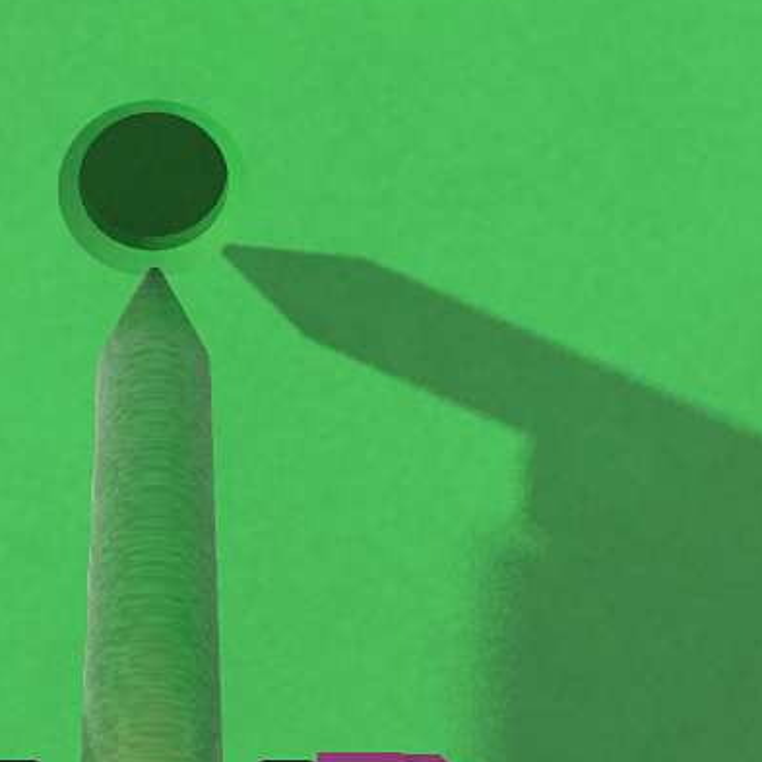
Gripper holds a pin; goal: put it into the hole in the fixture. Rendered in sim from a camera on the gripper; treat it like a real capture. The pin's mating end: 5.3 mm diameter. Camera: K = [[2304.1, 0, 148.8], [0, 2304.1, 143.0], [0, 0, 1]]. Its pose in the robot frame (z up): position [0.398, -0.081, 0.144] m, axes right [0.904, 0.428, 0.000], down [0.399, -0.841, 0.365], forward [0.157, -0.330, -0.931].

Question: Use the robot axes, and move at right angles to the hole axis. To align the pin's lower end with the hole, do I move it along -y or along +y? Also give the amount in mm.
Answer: 2.1 mm +y

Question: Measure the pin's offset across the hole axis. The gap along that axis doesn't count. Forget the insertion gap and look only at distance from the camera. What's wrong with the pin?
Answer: Too far from the camera.

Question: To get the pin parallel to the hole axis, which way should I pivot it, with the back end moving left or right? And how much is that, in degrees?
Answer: 0°

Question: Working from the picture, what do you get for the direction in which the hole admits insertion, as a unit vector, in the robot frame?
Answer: [0.00, 0.00, -1.00]

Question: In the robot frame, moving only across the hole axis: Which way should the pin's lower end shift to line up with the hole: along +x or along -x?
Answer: -x

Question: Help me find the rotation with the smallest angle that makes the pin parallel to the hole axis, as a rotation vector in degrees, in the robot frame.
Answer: [-8, -4, 0]

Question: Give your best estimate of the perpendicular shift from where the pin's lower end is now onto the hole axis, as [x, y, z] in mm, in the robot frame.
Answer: [-1.0, 2.1, 0.0]

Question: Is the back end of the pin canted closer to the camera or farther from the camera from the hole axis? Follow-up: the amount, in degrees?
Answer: 9° farther

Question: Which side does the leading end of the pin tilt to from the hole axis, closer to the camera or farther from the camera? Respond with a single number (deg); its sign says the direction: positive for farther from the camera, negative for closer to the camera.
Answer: -9

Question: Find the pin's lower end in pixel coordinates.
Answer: (154, 273)

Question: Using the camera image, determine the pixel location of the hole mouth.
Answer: (153, 189)

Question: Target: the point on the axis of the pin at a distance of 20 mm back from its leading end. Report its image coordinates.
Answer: (153, 537)

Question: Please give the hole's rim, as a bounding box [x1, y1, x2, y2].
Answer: [78, 119, 229, 258]

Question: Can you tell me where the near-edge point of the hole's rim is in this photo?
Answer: (153, 119)

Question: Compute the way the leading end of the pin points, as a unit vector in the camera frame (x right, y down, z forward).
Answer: [0.00, -0.50, 0.86]

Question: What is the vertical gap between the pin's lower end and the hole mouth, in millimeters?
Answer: 5.1

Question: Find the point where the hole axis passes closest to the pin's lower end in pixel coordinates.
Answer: (153, 230)

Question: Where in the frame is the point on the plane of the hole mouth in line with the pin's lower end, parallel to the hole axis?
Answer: (154, 231)

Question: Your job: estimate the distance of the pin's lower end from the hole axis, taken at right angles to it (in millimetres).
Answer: 2.3
